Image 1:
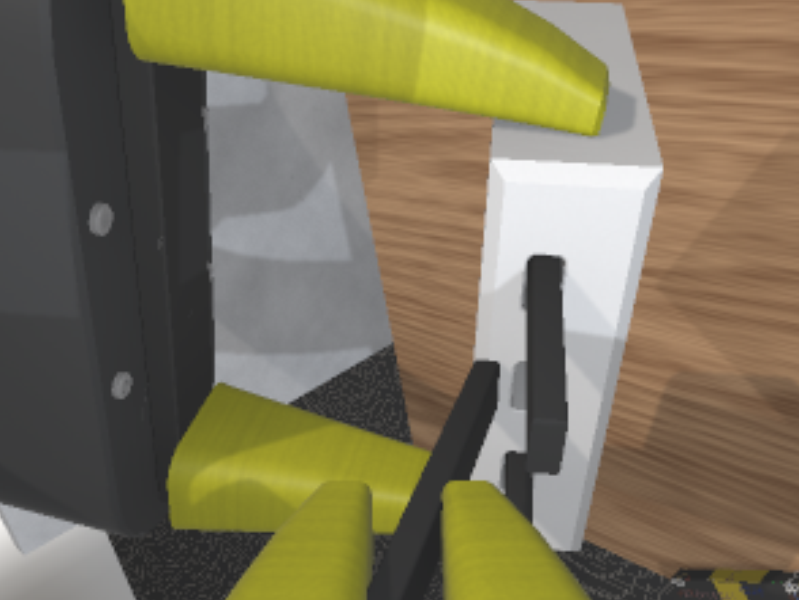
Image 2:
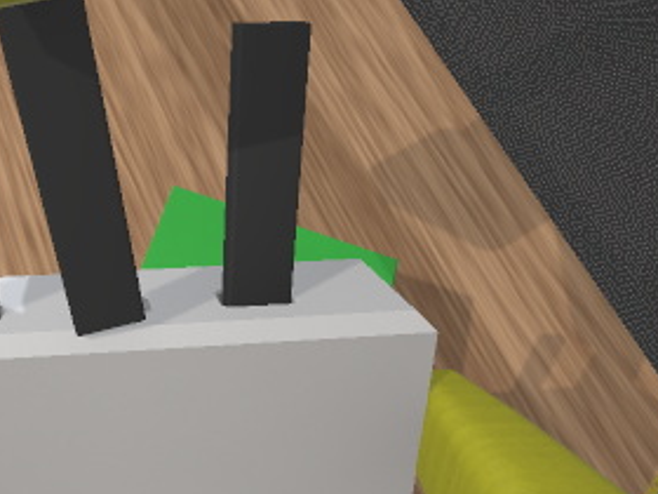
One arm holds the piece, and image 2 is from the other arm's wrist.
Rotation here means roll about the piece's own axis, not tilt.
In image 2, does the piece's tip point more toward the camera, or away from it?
Away
